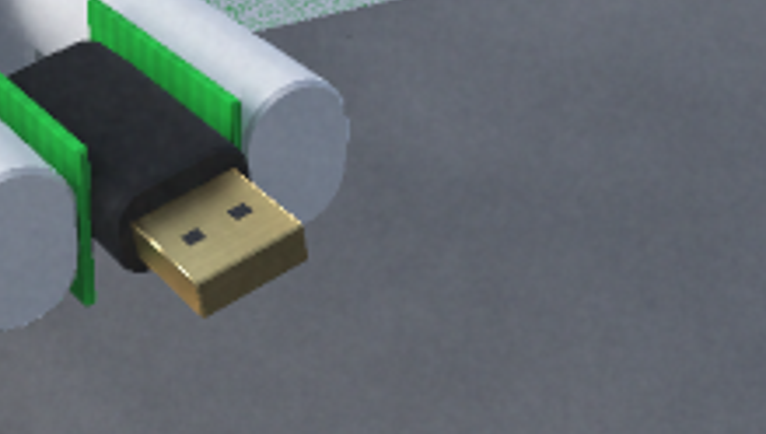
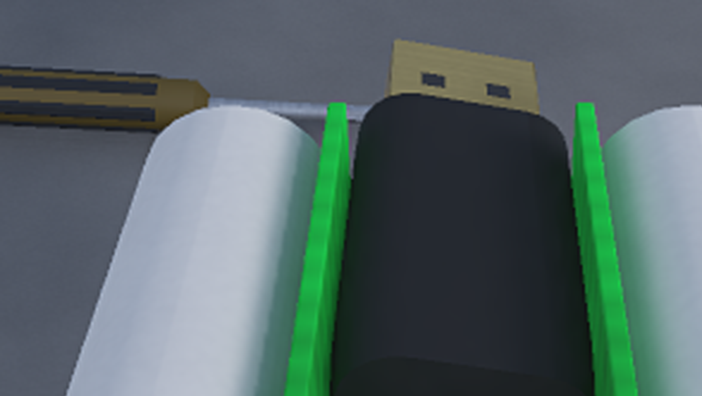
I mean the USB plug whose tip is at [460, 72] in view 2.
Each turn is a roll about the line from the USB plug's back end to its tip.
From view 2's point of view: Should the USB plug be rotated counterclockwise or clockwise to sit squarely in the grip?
counterclockwise

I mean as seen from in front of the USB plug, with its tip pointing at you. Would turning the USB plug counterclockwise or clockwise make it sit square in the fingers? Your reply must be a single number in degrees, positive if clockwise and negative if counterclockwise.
+11

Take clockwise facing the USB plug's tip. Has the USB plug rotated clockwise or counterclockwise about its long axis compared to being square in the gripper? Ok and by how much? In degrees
counterclockwise, 11 degrees

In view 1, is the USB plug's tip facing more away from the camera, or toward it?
toward
